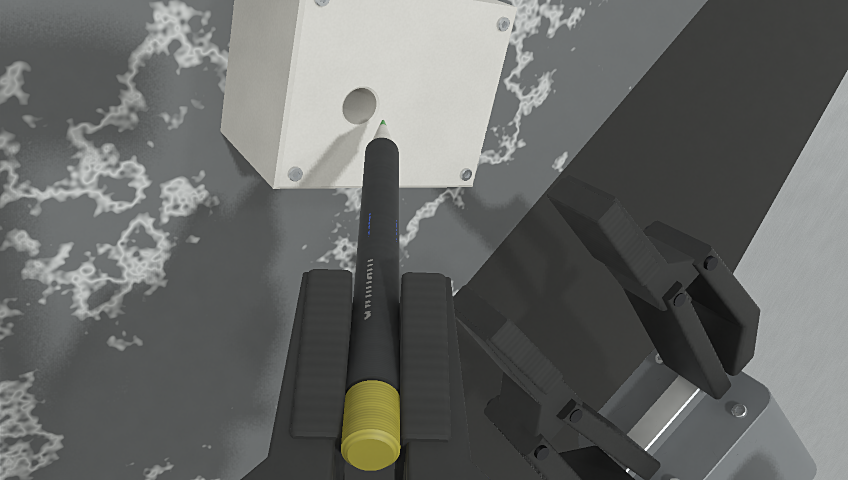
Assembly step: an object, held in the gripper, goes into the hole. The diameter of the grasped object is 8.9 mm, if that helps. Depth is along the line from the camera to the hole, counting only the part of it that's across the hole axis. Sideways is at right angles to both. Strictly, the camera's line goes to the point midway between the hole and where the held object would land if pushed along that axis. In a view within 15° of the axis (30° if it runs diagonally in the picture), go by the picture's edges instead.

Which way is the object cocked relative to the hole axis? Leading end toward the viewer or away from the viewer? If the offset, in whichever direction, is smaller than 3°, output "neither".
away
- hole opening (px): x=360, y=107
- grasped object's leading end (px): x=383, y=121
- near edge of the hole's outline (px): x=347, y=97
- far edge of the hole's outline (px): x=373, y=116
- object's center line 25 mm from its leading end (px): x=381, y=160
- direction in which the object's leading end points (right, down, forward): [-0.03, -0.54, 0.84]
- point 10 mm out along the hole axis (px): x=376, y=117
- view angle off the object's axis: 24°
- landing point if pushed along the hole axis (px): x=362, y=106
